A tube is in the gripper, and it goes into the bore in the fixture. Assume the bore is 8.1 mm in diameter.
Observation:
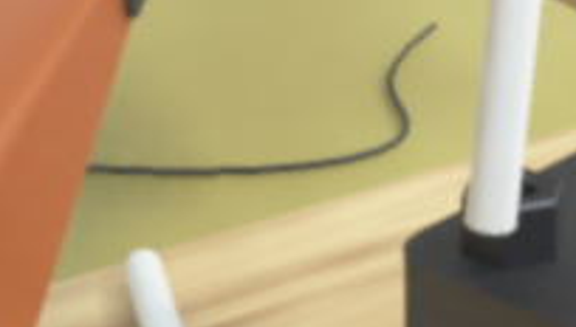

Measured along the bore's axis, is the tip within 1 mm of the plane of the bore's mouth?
yes
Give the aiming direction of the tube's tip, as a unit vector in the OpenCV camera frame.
[-0.11, 0.98, 0.16]
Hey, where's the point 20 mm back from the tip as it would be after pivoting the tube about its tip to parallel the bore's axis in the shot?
x=489, y=100
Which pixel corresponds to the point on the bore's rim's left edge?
x=488, y=186
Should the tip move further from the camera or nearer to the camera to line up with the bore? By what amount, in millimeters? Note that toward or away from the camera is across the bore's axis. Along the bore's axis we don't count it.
14.9 mm further
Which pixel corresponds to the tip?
x=489, y=223
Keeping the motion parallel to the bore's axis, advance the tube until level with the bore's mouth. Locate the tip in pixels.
x=489, y=226
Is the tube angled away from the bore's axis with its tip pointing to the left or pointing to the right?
left
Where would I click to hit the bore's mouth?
x=512, y=186
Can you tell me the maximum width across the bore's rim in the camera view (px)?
49
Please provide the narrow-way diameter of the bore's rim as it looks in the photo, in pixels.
20
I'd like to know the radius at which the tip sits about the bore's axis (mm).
15.3
